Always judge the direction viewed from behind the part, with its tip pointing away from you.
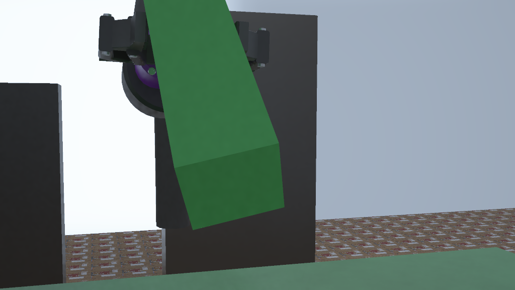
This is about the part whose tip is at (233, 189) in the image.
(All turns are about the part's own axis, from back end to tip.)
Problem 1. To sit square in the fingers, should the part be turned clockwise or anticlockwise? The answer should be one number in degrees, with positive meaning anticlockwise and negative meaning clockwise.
16.9

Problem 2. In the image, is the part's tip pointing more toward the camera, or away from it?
toward

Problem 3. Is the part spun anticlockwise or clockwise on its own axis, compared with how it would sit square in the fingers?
clockwise
